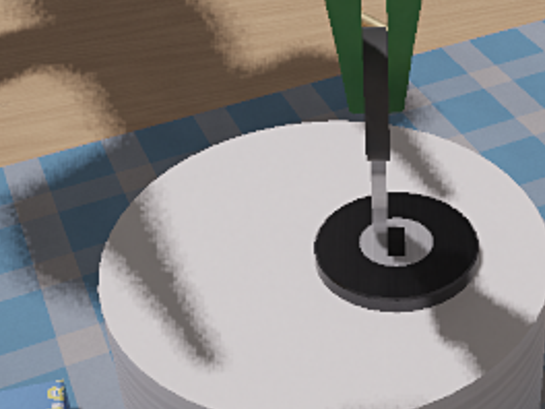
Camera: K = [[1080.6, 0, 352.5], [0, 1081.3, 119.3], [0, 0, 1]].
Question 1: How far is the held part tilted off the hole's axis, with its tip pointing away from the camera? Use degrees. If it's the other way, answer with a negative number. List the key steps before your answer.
If it were straight, the held part would be seen about 50° from end-on
It's seen about 29° from end-on
Its upper end leans 50 - 29 = 21° towards the camera, so its tip points away from the camera
So: 21

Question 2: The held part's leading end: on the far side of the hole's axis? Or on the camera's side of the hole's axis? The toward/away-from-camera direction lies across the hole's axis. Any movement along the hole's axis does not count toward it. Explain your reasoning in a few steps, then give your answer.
Tip at (379, 226), hole at (396, 241)
Gap along the axis ≈ 1.7 mm
Pushed straight in, it lands at (380, 233)
Its miss has a component of 8.1 px away from the camera
Scale that way ≈ 3.47 px/mm
Offset = 8.1 / 3.47 = 2.3 mm
So: Far side

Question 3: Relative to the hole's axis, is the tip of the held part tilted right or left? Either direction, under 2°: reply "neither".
neither

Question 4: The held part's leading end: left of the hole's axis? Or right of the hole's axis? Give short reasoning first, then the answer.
Tip at (379, 226), hole at (396, 241)
Gap along the axis ≈ 1.7 mm
Pushed straight in, it lands at (380, 233)
Its miss has a component of 15.7 px left
Scale that way ≈ 5.33 px/mm
Offset = 15.7 / 5.33 = 2.9 mm
So: Left
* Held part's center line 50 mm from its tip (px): (375, 65)
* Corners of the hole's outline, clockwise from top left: (386, 227), (404, 227), (405, 256), (387, 256)
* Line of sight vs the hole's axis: 49°
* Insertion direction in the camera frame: [0.04, 0.83, 0.56]
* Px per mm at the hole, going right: 5.4
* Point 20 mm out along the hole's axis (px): (394, 154)
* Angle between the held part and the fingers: 0°
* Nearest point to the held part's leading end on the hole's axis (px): (396, 234)
